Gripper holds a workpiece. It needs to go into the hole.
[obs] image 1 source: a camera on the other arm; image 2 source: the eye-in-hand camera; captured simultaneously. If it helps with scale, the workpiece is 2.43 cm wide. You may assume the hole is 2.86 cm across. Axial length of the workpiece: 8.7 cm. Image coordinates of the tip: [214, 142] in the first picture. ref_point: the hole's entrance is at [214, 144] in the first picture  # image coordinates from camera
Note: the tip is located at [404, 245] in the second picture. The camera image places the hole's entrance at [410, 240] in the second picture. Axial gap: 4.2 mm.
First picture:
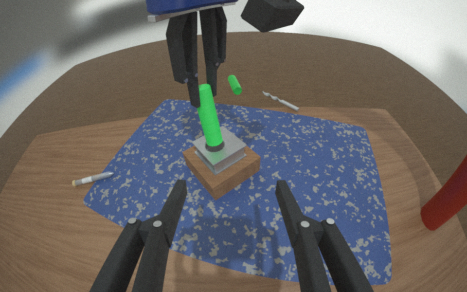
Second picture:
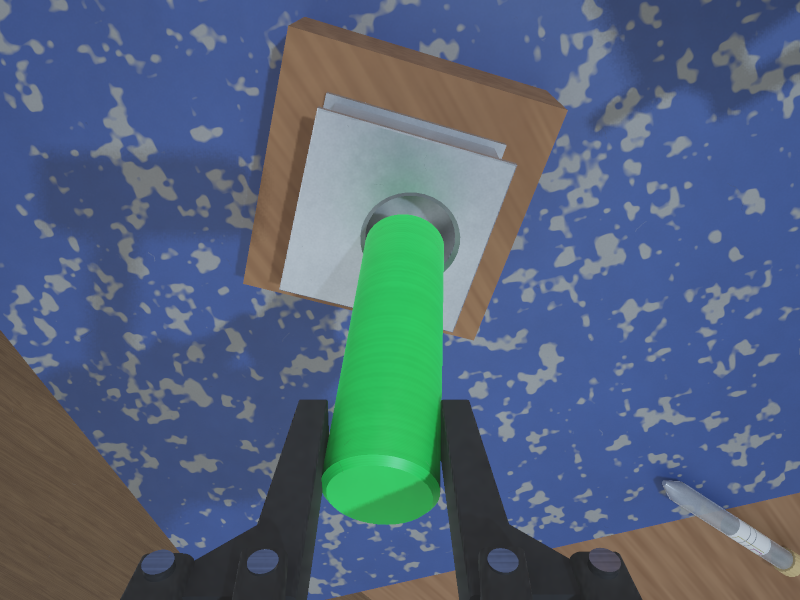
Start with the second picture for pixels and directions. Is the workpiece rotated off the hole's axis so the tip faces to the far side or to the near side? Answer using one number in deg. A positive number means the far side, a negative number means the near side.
-11
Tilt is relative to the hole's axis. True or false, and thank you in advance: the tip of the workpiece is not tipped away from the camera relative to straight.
True
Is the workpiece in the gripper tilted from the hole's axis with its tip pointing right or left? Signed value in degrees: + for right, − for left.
3
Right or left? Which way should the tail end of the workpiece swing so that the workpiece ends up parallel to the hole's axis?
right
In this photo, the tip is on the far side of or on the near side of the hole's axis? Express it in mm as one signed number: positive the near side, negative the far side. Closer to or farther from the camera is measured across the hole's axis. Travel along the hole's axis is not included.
0.2
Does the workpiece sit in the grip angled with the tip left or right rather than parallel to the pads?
right
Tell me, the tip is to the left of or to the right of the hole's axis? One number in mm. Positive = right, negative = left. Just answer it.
-1.7
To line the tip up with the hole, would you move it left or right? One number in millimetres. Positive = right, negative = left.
1.7
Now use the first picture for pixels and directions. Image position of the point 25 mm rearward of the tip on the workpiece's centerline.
[211, 127]
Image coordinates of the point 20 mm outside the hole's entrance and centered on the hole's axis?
[212, 134]
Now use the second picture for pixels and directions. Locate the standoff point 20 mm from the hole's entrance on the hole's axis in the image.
[410, 268]
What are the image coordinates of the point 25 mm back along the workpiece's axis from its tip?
[399, 297]
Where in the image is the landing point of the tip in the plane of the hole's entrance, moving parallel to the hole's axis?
[404, 239]
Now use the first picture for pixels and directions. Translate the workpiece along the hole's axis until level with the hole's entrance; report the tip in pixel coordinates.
[215, 144]
